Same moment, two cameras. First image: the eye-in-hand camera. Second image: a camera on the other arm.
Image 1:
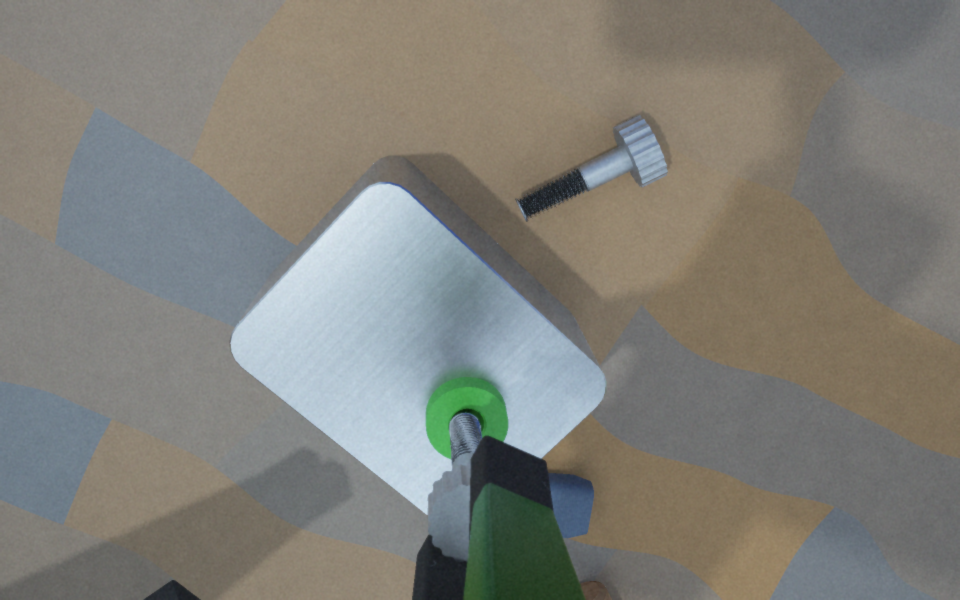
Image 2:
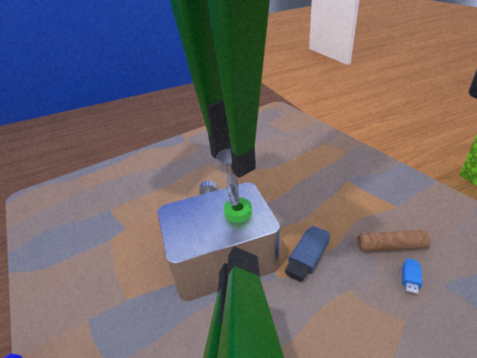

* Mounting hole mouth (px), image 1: [467, 425]
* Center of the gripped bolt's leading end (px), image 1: [464, 426]
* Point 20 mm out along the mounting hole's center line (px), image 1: [471, 464]
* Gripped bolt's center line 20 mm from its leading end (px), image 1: [469, 467]
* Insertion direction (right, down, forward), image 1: [-0.06, -0.30, 0.95]
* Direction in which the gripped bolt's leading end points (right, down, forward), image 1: [-0.07, -0.32, 0.95]
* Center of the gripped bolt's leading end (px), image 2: [234, 202]
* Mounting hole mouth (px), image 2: [237, 206]
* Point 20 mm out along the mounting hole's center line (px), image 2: [235, 186]
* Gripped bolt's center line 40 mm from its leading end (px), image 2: [230, 157]
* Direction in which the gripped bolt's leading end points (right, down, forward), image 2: [0.05, 0.79, 0.61]
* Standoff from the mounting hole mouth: 4.5 mm
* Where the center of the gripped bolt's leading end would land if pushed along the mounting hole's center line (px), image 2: [234, 206]
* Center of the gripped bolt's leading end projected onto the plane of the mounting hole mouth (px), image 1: [464, 418]
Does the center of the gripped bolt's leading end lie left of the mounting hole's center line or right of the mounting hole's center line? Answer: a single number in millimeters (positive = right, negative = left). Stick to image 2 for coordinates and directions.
-2.2
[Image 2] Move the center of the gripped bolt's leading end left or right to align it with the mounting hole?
Right
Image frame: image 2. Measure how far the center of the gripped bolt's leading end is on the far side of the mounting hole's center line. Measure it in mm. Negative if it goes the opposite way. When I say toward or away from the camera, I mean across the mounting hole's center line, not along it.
0.4
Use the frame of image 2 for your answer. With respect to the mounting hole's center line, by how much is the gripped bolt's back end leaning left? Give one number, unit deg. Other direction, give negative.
-1
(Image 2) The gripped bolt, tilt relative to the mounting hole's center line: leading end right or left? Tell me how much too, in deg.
Left, 1°
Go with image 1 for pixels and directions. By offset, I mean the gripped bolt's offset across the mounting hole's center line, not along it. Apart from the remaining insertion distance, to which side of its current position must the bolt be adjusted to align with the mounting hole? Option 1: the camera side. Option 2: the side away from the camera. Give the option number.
2
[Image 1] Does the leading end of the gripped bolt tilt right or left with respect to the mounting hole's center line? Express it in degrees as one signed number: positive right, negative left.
0
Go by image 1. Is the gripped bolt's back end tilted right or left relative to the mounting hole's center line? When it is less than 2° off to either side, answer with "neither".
neither
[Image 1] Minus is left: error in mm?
-0.6 mm
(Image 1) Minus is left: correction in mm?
0.6 mm
